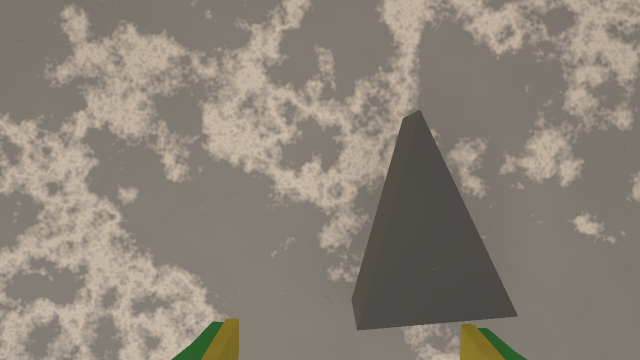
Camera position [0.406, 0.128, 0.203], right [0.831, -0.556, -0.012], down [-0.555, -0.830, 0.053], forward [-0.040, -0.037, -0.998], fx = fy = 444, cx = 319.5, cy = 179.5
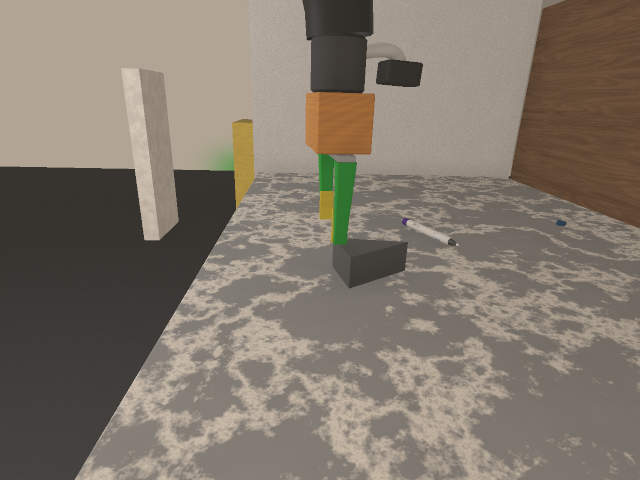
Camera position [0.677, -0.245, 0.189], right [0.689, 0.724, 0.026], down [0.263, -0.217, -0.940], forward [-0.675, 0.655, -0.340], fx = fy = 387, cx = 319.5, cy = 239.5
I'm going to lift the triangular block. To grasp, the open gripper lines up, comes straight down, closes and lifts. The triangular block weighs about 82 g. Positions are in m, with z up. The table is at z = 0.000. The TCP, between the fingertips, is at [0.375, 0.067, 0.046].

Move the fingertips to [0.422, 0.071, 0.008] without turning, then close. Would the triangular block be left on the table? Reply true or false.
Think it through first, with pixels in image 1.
Open fingertips: [336, 240] and [517, 244]
Their height above the table: 0.008 m
Way in: clear.
The fingers overlap it by 0.028 m from their tips.
Width at the pads: 0.048 m
Once gripped, the pads press on it about 20° from head-on.
Weight: about 82 g
Center of mass: [421, 243], 0.002 m horizontally from the middle of where it's gripped
The pads can hold that.
Answer: false
